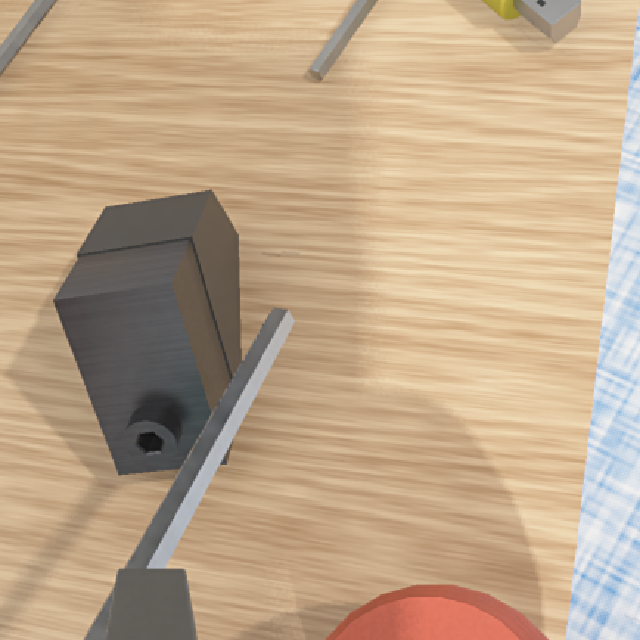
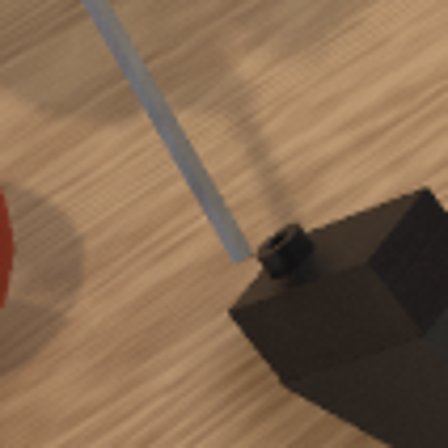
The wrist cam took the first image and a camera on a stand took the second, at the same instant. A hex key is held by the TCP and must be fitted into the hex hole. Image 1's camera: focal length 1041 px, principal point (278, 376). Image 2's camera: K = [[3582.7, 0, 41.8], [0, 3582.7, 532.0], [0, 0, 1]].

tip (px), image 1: (281, 318)
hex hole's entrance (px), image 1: (149, 443)
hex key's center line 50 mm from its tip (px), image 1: (155, 548)
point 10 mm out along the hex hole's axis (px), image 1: (137, 478)
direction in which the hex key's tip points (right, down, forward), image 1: [0.29, -0.56, 0.78]
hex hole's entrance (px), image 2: (277, 240)
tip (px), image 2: (244, 259)
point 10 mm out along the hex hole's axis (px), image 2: (243, 197)
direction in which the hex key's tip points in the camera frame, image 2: [0.51, 0.84, 0.18]
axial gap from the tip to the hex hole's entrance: 12.5 mm
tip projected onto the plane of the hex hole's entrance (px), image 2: (289, 315)
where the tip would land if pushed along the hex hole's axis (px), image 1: (290, 278)
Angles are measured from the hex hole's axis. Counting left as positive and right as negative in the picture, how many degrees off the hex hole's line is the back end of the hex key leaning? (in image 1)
9°
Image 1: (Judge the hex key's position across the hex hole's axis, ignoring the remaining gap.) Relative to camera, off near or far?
Near
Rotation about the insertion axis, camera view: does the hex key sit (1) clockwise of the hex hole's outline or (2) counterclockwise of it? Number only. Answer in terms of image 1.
1
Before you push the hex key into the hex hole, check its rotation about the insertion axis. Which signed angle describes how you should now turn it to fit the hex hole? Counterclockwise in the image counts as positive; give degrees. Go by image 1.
+12°
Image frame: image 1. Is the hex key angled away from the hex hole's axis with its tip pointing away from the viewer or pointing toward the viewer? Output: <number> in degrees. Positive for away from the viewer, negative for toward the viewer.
-5
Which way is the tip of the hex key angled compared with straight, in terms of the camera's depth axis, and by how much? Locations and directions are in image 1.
Toward the camera, 5°
